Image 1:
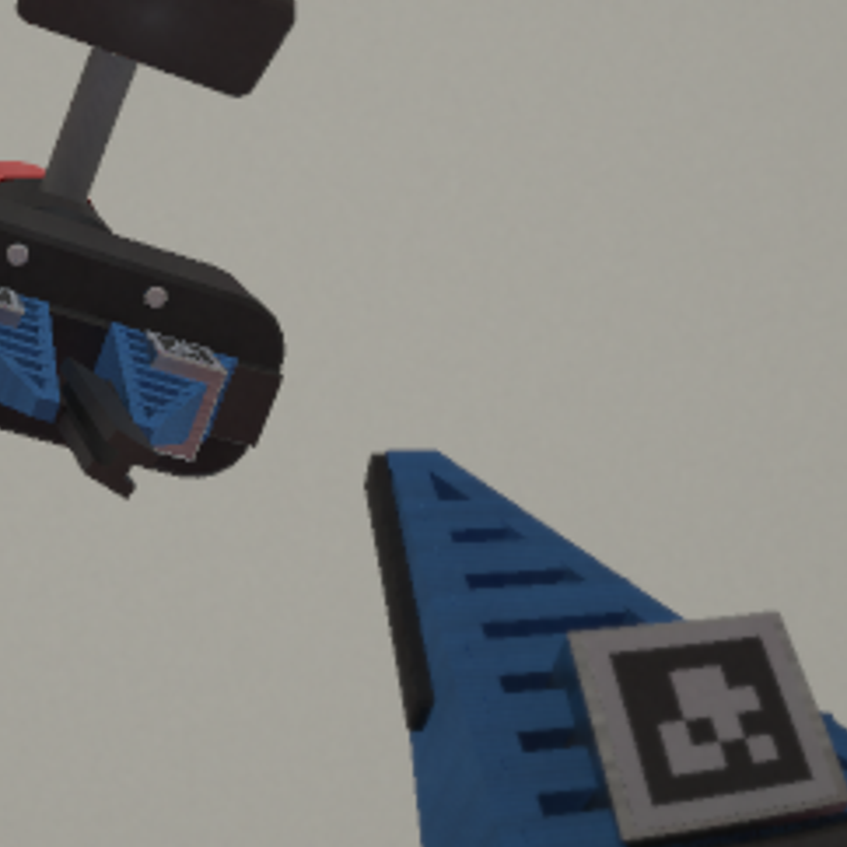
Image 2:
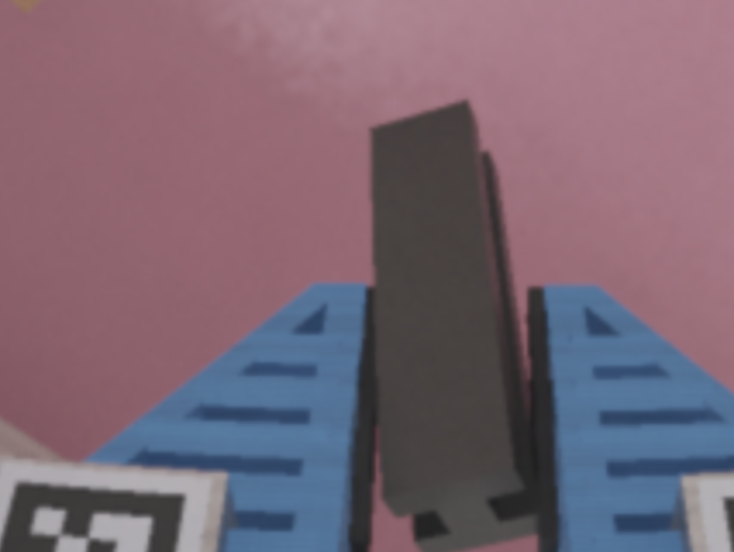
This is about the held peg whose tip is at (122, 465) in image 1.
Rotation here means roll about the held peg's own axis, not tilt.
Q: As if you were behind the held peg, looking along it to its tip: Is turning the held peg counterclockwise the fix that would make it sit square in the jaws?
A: No

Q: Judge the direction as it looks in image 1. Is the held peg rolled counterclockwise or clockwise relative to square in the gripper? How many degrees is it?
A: 18° clockwise

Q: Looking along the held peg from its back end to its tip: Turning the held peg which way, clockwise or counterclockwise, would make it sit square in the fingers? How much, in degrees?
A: 18° clockwise
